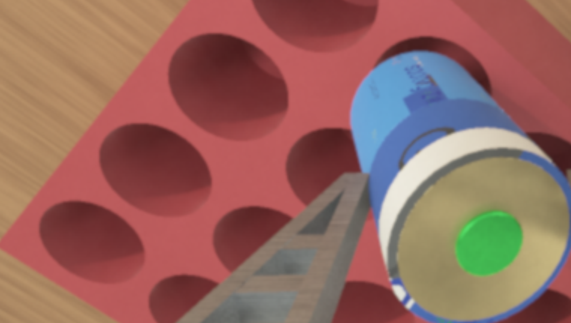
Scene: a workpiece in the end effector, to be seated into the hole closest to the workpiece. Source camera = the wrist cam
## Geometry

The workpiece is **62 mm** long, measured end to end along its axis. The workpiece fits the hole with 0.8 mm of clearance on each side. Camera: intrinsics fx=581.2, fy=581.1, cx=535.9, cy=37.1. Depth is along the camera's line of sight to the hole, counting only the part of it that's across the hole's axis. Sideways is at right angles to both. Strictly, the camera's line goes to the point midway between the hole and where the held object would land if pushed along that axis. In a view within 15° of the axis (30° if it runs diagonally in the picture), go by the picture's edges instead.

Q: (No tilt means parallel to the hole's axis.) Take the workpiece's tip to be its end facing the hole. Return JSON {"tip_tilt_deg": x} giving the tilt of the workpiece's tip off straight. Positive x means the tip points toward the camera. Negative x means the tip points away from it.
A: {"tip_tilt_deg": -18}
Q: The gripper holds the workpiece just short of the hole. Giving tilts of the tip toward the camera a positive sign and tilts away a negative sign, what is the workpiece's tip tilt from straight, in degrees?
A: -18°
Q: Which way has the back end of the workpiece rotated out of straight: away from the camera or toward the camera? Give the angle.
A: Toward the camera, 18°
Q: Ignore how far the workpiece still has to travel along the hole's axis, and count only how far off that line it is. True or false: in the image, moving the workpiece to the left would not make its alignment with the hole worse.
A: False
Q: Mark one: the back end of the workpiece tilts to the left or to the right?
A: right
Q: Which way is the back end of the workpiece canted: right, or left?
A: It's canted right.
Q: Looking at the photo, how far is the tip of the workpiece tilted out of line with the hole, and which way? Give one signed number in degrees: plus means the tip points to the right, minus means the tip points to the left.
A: -19°
